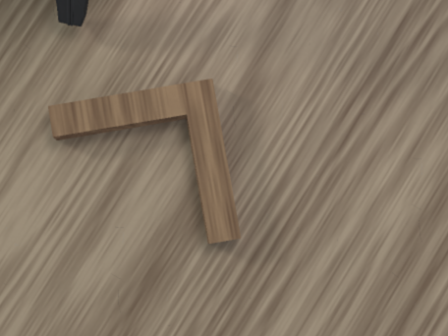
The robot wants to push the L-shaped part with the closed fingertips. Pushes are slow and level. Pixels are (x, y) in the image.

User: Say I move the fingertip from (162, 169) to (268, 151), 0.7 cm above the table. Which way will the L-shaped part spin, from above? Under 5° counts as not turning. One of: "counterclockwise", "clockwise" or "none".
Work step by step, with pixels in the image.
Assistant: In the image, it goes mostly right.
The center of mass is at (168, 139).
The push's line passes below the center of mass.
Pushing right, below the center of mass, turns it counterclockwise.
Answer: counterclockwise
